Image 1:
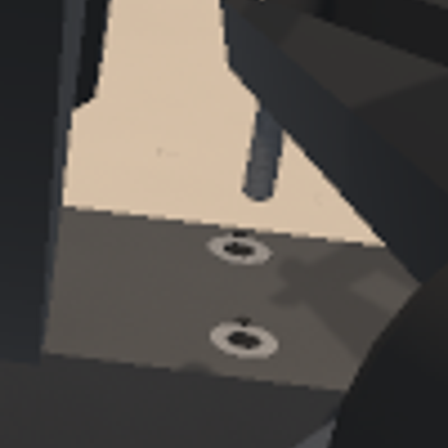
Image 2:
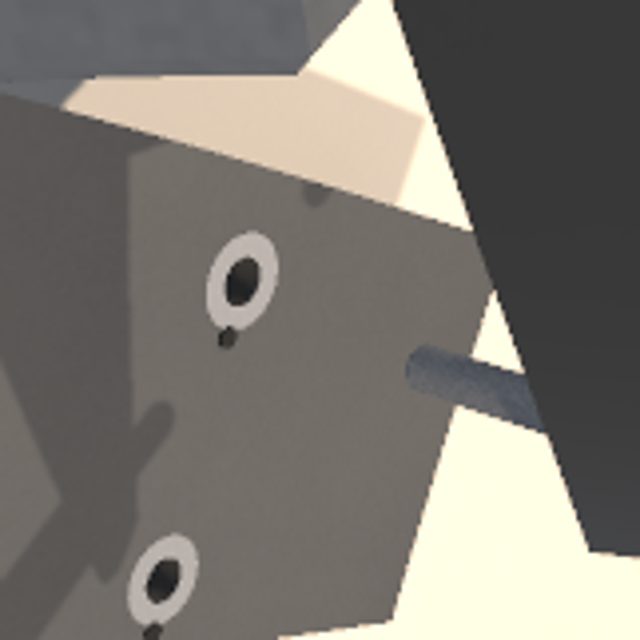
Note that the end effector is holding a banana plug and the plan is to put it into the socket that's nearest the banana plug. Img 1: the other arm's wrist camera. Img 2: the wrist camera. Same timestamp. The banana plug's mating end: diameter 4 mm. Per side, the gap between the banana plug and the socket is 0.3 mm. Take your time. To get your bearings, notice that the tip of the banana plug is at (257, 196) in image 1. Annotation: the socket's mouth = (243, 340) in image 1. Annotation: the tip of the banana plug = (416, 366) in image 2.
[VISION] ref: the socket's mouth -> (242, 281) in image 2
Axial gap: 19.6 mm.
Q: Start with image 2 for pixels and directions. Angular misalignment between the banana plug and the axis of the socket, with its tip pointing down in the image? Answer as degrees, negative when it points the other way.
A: 2
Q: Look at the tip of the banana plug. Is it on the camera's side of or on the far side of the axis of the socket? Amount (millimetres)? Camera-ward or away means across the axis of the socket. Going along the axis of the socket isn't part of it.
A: Far side, 1.6 mm
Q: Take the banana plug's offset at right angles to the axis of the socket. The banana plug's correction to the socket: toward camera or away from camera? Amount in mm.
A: Toward camera, 1.6 mm.
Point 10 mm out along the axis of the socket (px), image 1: (256, 272)
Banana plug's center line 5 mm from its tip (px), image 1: (263, 160)
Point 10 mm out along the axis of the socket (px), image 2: (325, 311)
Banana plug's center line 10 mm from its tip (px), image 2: (517, 398)
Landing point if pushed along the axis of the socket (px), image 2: (246, 303)
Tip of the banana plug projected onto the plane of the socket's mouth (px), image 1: (233, 332)
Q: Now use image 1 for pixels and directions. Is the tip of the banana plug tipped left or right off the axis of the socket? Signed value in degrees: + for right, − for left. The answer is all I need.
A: -1
